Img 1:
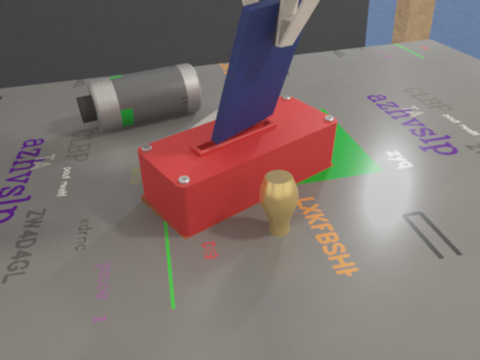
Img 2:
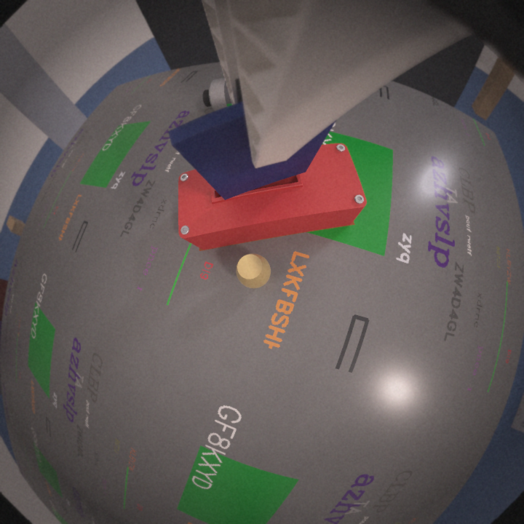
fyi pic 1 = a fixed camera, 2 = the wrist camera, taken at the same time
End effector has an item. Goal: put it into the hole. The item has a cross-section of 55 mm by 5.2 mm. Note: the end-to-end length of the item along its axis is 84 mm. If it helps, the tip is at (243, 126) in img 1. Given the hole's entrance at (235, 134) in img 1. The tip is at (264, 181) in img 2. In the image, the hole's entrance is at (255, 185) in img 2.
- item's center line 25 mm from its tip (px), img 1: (253, 94)
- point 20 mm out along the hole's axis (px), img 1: (235, 105)
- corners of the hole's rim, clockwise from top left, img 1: (196, 146), (265, 119), (270, 122), (201, 150)
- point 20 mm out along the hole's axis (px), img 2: (249, 168)
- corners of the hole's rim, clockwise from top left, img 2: (214, 190), (296, 174), (297, 181), (214, 197)
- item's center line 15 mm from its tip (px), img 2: (264, 174)
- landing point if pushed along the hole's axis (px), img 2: (264, 184)
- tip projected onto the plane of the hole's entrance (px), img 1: (243, 131)
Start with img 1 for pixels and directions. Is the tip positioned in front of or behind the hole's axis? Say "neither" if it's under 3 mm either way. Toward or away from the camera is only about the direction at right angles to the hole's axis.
behind
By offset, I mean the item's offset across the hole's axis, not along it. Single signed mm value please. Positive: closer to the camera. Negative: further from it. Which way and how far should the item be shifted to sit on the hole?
4
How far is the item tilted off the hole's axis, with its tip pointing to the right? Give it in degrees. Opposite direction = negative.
-13
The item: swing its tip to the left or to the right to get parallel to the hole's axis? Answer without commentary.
right
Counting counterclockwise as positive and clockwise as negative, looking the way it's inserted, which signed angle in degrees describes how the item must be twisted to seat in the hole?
-11°
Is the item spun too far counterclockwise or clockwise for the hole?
Counterclockwise
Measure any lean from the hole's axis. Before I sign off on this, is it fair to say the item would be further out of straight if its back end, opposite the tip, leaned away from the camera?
No
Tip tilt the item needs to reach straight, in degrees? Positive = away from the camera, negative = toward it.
-9°
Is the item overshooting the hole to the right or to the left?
right
